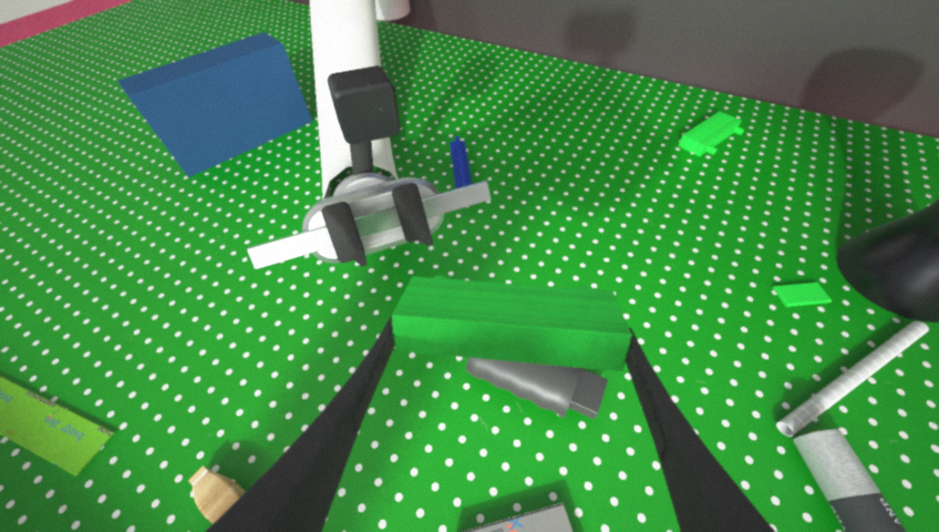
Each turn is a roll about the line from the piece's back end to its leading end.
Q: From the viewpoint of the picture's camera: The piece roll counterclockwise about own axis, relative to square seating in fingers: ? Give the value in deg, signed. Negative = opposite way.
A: -1

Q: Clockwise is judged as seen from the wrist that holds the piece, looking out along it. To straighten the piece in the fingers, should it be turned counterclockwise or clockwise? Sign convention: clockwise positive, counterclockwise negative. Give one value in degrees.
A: -1

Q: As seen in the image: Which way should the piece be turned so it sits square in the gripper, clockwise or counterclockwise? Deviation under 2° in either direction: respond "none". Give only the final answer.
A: none

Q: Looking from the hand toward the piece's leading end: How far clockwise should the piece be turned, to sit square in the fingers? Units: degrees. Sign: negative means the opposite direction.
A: -1
